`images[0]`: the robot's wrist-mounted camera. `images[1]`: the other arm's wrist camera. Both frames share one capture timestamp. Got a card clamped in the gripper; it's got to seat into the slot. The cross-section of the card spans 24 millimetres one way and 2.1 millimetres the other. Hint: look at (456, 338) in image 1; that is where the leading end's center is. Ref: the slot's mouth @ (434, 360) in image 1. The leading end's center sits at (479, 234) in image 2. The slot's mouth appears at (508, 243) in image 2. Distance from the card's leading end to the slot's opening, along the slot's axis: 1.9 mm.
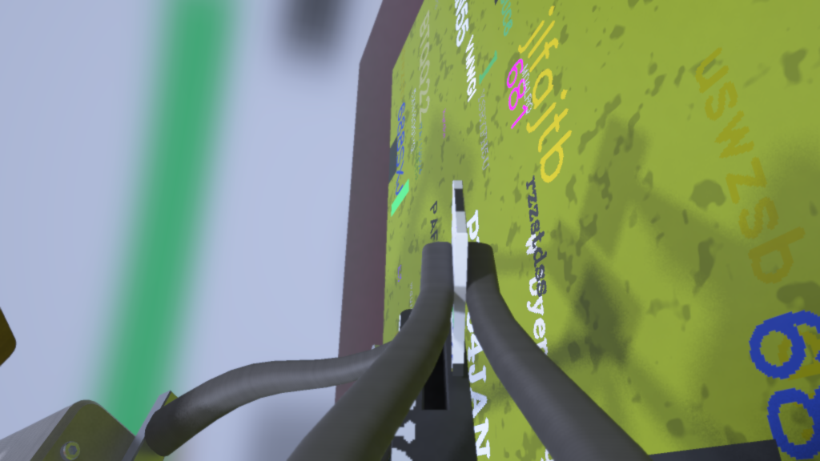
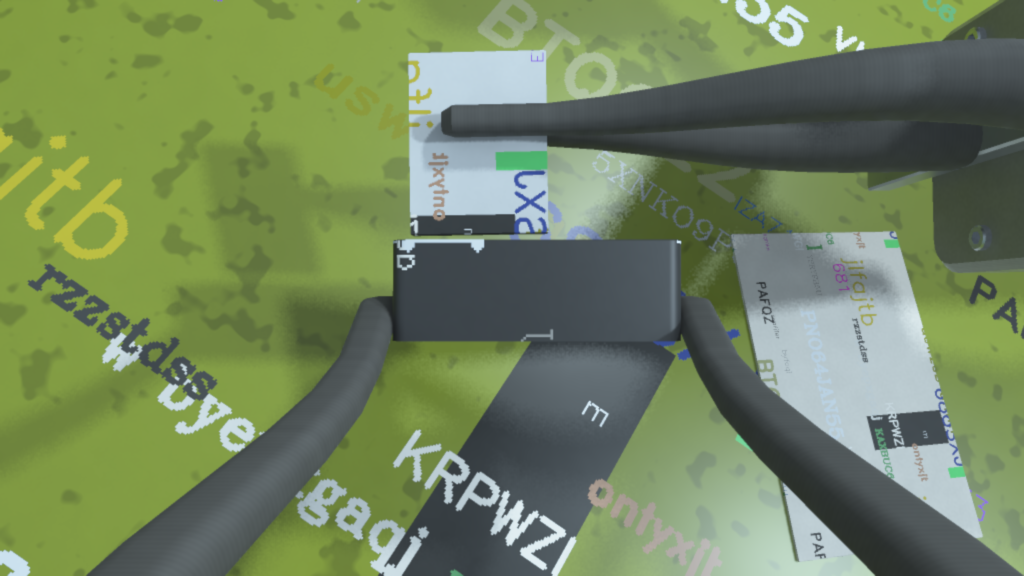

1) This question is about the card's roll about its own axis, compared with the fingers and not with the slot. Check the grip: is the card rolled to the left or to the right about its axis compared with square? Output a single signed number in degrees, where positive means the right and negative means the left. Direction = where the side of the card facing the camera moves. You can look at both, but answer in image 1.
0
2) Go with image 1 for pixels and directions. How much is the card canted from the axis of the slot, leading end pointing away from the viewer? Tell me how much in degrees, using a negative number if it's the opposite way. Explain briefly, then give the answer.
If it were straight, the card would be seen about 51° from end-on
It's seen about 52° from end-on
Its back end leans 52 - 51 = 1° away from the viewer, so its leading end points toward the viewer
=> -1
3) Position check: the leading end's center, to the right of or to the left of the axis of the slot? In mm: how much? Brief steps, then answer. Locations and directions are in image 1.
Leading end at (456, 338), slot at (434, 360)
Gap along the axis ≈ 1.9 mm
Pushed straight in, it lands at (455, 345)
Its miss has a component of 21.3 px to the right
Scale that way ≈ 4.68 px/mm
Offset = 21.3 / 4.68 = 4.6 mm
=> 4.6 mm right
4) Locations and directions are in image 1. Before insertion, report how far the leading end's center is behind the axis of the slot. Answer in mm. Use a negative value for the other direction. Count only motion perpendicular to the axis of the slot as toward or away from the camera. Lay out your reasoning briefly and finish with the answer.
Image 1: leading end at (456, 338), slot at (434, 360)
Image 2: leading end at (479, 234), slot at (508, 243)
Let g be the gap along the axis, d the offset away from image 1's camera, and s the offset to the right in image 1
s ≈ 4.6 mm
In image 1 it looks 4.8 mm out along the axis: 0.75 g + 0.66 d - 0.02 s = 4.8
In image 2 it looks -5.1 mm across the axis (right is positive): -1.0 d + 0.05 s = -5.1
Solving: g = 1.8 mm, d = 5.3 mm
=> 5.3
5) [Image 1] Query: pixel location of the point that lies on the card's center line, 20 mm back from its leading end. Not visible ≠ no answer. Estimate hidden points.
(458, 258)
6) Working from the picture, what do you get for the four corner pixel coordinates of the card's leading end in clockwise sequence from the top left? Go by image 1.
(450, 305), (459, 306), (463, 376), (452, 376)
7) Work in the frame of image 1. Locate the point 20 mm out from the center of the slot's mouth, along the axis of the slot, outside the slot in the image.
(434, 281)
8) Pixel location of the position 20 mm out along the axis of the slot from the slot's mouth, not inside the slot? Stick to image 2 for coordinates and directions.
(508, 124)
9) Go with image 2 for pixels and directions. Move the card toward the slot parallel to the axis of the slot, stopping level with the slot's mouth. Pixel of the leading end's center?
(479, 245)
